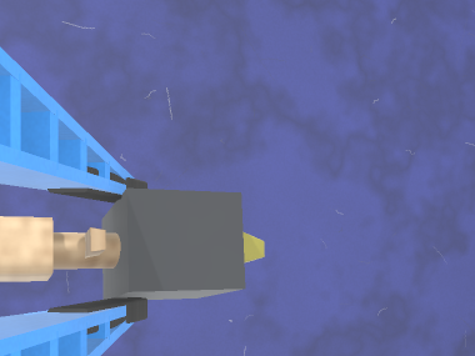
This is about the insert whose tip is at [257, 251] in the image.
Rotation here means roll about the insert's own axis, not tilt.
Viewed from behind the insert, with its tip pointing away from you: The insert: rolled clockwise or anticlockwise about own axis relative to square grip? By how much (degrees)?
7 deg anticlockwise
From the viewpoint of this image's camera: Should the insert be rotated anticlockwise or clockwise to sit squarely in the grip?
clockwise
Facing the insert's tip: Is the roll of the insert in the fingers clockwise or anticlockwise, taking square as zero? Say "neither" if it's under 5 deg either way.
clockwise
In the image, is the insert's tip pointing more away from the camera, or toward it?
away
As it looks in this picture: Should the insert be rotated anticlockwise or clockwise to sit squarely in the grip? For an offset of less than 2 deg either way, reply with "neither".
clockwise
